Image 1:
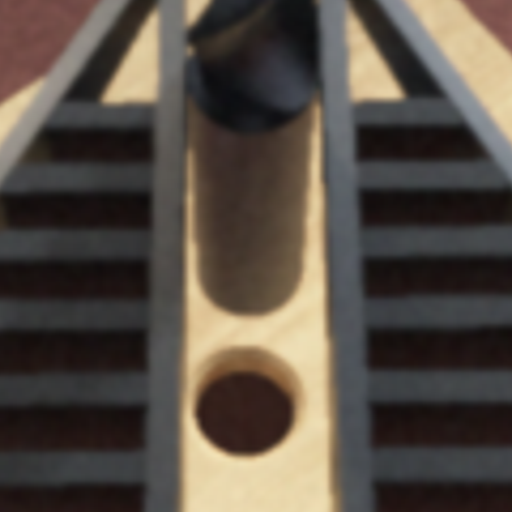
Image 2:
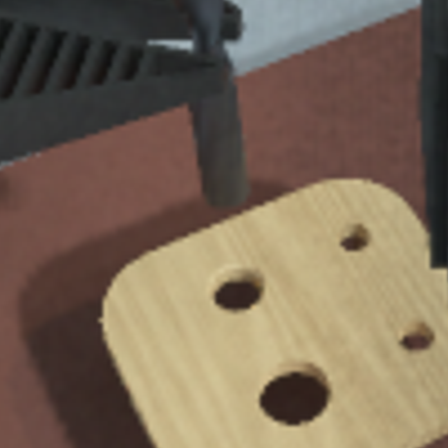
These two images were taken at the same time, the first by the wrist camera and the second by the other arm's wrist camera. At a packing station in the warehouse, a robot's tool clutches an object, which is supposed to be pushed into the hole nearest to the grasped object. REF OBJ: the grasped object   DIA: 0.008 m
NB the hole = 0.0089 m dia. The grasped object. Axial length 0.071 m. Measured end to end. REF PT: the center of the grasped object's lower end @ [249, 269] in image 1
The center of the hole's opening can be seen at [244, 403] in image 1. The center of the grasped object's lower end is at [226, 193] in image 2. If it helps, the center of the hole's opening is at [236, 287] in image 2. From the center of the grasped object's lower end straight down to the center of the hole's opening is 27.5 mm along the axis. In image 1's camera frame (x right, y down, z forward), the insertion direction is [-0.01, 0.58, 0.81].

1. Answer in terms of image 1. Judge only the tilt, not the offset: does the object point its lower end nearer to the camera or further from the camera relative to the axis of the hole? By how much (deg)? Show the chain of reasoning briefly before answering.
Lower end at [249, 269]
30 mm back along its center line: [251, 82]
If it were straight, that would be at [257, 63]
The difference has a component of 18.7 px nearer to the camera
At about 14.48 px/mm, that's 18.7 / 14.48 = 1.3 mm
Its back end leans asin(1.3 / 30) = 2° that way, so its lower end points further from the camera
Answer: 2° further

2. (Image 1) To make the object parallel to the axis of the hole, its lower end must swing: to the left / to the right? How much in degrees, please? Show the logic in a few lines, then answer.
Lower end at [249, 269]
30 mm back along its center line: [251, 82]
If it were straight, that would be at [257, 63]
The difference has a component of 4.6 px to the left
At about 16.57 px/mm, that's 4.6 / 16.57 = 0.3 mm
Its back end leans asin(0.3 / 30) = 1° that way, so its lower end points to the right
Answer: 1° left
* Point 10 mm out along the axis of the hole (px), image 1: [246, 358]
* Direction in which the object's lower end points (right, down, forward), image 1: [0.00, 0.54, 0.84]
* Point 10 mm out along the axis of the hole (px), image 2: [233, 254]
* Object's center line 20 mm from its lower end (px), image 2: [215, 115]
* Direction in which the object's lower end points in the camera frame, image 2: [0.04, 0.73, 0.68]
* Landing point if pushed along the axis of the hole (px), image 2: [234, 287]
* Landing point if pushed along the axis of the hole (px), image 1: [243, 406]

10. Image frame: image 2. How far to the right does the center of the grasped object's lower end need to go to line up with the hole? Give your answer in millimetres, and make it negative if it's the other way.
0.2
